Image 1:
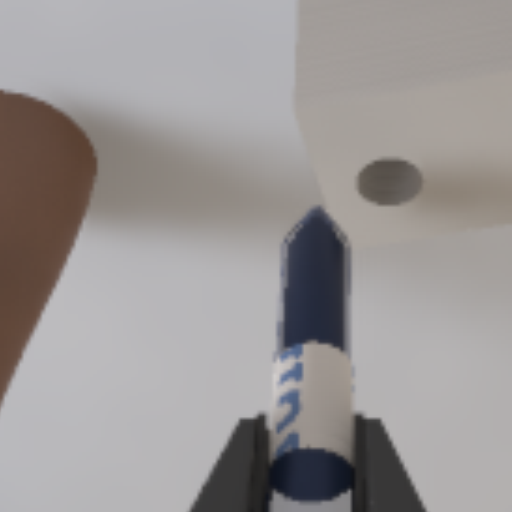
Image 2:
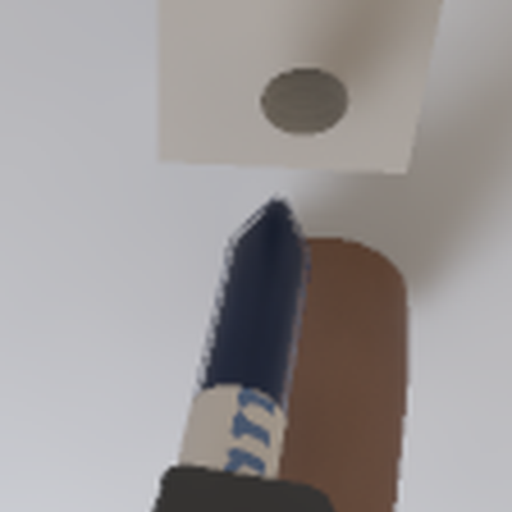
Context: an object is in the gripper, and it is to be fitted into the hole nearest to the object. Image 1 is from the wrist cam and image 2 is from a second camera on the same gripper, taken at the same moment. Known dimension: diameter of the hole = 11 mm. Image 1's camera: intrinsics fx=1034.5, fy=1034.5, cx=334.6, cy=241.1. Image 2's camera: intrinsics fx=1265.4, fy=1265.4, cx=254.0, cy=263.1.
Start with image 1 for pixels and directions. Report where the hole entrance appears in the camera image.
(389, 182)

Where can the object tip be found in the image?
(317, 212)

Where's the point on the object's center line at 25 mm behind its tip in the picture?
(314, 319)

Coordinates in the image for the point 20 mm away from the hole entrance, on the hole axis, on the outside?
(394, 275)

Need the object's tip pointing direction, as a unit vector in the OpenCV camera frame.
[0.00, -0.63, 0.78]

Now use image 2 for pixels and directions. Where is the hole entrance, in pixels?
(304, 102)

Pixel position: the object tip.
(279, 202)

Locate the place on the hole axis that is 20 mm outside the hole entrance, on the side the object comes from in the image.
(309, 216)

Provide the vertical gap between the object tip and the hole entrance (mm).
6

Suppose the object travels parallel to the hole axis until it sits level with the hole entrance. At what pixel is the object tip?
(278, 168)

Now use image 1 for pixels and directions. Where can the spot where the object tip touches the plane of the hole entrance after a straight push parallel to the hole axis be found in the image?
(317, 184)

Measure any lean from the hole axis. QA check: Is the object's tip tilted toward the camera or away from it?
The tip is tilted 9° away from the camera.

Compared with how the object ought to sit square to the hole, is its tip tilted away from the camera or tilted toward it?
Away from the camera

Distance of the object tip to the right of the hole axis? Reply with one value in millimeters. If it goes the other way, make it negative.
-12

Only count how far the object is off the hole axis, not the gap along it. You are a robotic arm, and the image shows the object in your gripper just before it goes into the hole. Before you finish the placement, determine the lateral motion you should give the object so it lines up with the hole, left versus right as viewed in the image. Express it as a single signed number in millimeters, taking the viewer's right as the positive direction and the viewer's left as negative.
+12 mm
